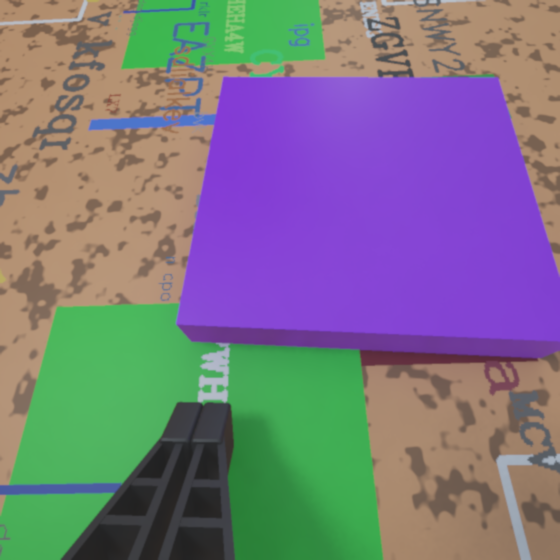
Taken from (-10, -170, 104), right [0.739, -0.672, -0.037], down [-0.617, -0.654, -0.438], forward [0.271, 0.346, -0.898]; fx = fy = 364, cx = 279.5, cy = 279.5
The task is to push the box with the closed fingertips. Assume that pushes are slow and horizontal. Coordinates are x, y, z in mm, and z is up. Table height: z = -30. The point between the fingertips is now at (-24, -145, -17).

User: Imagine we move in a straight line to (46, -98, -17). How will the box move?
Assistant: It slides, and turns clockwise by about 20° (seen from above).
